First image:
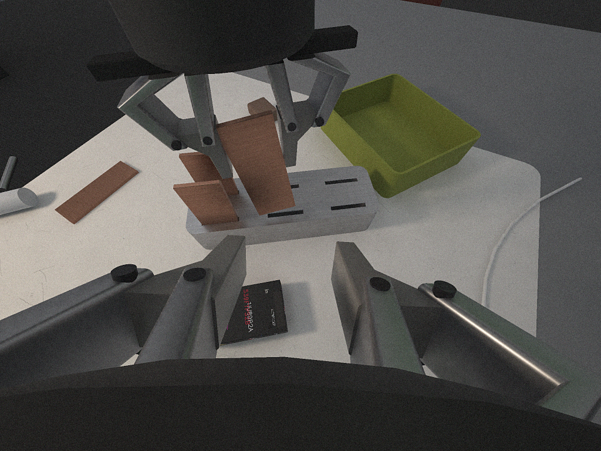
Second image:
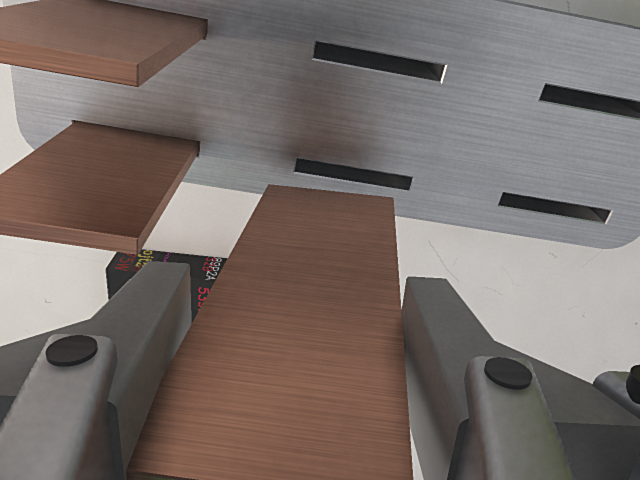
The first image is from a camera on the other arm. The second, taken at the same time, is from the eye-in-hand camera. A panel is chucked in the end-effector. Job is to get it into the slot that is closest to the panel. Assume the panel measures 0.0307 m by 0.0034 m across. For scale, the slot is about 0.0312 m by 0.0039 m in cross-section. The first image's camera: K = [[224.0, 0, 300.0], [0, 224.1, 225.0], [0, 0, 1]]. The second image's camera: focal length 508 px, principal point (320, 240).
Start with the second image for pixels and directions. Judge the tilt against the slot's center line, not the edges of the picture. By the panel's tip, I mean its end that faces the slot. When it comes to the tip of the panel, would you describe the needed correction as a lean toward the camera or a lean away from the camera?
Toward
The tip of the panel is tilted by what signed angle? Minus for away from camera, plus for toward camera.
-4°
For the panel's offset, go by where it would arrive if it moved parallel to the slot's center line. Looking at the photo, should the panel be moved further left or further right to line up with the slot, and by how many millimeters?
Further right, 6.6 mm
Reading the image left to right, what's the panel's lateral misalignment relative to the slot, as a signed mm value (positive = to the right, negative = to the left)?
-6.6 mm
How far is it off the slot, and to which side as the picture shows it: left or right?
6.6 mm to the left
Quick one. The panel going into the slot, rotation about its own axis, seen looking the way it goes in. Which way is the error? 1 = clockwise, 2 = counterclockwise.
2
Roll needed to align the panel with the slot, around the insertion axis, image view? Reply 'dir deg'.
cw 6
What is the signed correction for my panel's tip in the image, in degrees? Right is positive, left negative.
-6°
